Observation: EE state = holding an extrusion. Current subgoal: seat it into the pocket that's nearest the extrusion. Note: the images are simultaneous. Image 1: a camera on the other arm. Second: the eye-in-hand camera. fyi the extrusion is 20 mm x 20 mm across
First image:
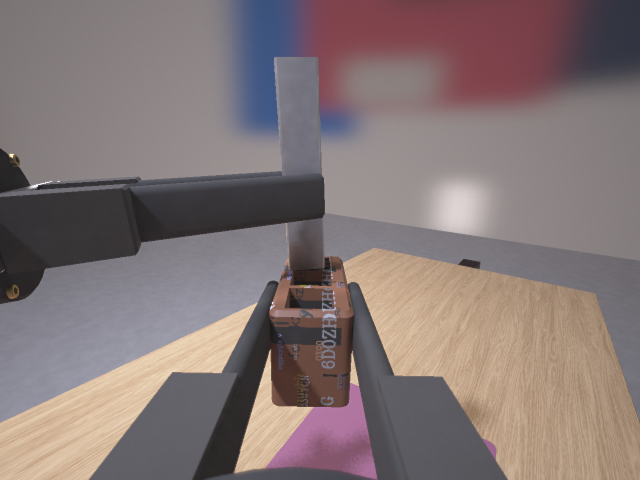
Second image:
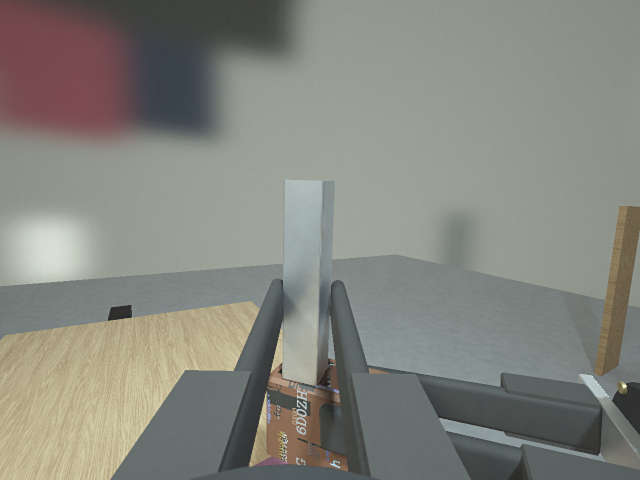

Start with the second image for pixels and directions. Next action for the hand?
Swing the extrusion's rear end 3.6° away from the viewer, pivoting on its tip. Twist it 5.8° clockwise, as seen from its rear end. Shift the extrusion 1.9 mm to the left and 5.1 mm away from the viewer. Then slide it straight in.

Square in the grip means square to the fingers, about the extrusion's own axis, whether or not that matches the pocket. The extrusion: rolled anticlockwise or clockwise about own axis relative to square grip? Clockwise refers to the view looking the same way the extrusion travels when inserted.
Clockwise
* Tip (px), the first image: (306, 262)
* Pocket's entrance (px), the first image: (312, 262)
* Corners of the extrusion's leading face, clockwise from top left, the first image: (288, 258), (321, 256), (325, 268), (288, 270)
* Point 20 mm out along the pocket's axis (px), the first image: (313, 229)
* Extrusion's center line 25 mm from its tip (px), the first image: (303, 220)
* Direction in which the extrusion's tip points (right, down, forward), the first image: [0.04, 0.96, 0.29]
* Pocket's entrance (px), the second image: (302, 367)
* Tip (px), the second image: (305, 371)
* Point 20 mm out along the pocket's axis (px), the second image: (302, 334)
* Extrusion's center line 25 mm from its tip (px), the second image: (306, 328)
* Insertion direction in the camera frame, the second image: [-0.02, 0.99, 0.13]
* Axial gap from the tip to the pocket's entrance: 1.1 mm
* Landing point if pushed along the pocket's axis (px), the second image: (305, 372)
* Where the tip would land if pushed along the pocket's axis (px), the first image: (305, 264)

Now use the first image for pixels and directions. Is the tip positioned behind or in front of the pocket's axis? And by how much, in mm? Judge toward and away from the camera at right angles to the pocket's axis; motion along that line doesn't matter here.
3.8 mm in front

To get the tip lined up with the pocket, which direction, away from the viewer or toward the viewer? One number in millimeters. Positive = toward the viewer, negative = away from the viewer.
-3.8
